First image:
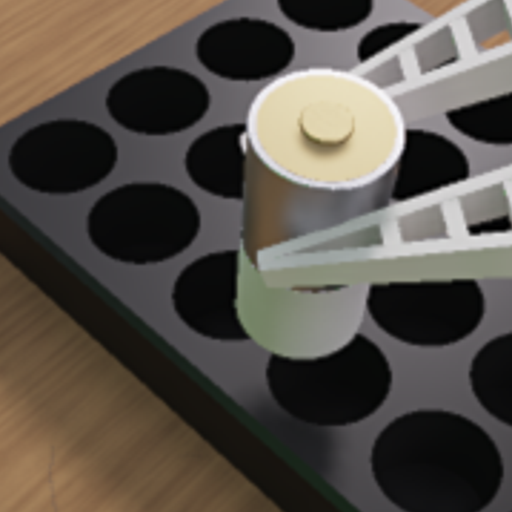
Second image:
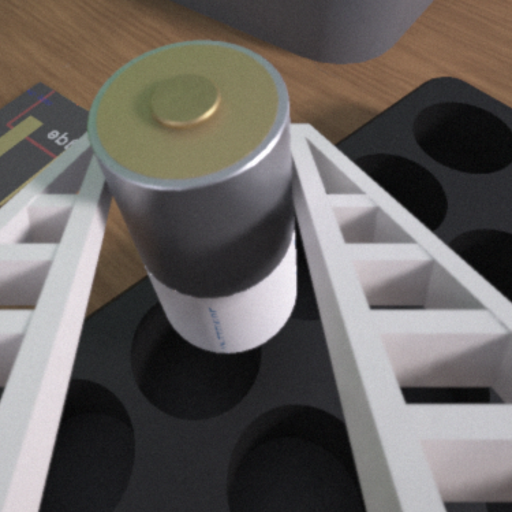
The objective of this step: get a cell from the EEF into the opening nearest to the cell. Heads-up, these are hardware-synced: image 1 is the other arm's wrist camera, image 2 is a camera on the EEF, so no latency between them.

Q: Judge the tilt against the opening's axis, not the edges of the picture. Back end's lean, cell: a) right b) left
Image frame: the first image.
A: a
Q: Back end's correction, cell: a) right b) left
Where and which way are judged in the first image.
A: b
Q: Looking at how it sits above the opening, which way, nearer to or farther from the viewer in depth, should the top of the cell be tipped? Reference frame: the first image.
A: Away from the viewer
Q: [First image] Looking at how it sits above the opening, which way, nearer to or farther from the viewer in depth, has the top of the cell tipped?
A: Toward the viewer
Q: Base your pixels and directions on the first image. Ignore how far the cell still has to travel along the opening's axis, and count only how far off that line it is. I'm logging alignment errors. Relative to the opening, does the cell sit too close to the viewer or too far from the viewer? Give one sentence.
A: It sits too far from the viewer.
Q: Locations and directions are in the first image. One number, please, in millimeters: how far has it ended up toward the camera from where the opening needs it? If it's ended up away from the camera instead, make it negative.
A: -6 mm
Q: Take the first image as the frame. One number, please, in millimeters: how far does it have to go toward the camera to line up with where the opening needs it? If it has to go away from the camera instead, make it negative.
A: +6 mm
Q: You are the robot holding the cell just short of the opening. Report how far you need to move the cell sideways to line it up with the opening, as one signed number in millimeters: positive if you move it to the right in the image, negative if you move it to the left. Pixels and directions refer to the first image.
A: +7 mm
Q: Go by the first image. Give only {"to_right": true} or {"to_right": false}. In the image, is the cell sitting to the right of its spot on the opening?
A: {"to_right": false}
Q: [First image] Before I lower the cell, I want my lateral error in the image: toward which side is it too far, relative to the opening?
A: The left.
